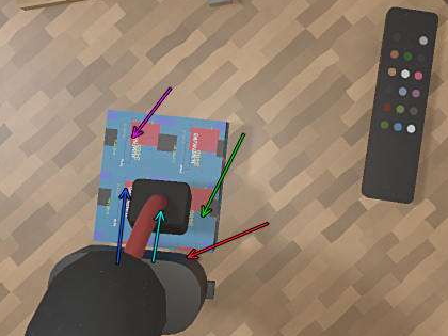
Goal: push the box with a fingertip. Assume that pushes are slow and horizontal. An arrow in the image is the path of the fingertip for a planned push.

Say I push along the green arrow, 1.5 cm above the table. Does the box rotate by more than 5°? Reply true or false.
true
